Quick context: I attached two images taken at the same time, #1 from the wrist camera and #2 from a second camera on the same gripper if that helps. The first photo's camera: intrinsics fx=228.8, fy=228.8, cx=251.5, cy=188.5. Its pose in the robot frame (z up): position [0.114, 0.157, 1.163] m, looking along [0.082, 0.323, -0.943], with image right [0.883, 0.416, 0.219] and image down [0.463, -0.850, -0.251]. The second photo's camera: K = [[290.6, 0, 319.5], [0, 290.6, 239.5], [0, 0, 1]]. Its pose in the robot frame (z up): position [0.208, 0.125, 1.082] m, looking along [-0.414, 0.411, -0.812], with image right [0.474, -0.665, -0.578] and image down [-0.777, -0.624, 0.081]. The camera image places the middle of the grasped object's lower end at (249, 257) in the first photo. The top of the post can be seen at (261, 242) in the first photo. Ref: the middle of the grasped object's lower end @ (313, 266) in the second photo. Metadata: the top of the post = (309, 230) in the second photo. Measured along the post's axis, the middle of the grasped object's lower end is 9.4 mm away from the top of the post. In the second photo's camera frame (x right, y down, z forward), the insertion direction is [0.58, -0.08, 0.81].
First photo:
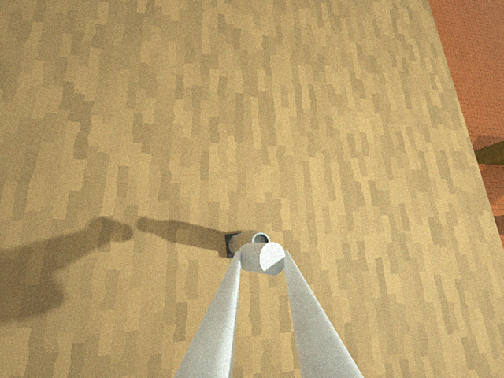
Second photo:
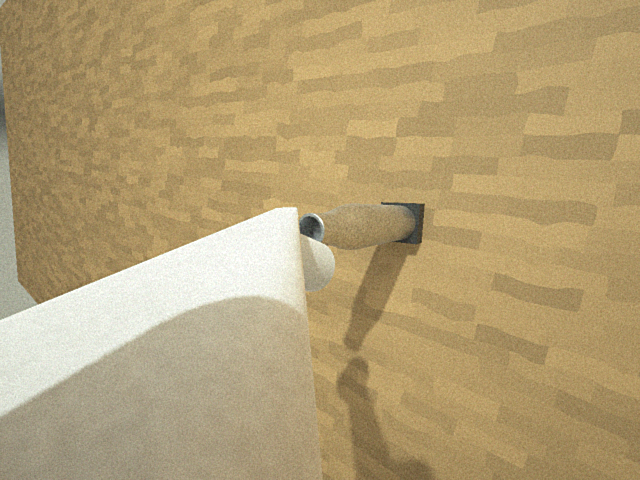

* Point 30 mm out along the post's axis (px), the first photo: (272, 240)
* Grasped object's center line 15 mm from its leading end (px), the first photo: (260, 257)
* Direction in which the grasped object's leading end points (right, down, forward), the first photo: [-0.52, 0.22, 0.83]
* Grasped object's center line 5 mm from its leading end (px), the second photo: (306, 264)
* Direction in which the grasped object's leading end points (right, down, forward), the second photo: [0.50, 0.23, 0.84]
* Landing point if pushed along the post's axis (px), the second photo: (326, 263)
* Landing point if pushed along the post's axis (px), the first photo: (246, 256)

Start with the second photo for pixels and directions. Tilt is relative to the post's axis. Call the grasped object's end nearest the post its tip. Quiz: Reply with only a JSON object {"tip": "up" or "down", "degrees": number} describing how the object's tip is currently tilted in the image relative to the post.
{"tip": "down", "degrees": 17}

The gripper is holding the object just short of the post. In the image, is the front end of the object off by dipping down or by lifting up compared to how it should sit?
down

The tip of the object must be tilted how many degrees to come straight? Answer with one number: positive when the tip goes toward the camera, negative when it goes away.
+7°

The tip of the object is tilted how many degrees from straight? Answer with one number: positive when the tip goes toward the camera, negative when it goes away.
-7°

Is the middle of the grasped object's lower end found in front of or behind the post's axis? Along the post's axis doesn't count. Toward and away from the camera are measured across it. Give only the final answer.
In front

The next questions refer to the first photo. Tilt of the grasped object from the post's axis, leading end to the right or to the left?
Left

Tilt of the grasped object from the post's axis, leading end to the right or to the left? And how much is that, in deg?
18° left

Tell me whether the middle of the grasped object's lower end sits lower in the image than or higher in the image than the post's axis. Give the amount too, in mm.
11 mm lower

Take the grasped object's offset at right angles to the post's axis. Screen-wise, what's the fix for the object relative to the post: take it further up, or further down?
Take it further up on the screen.
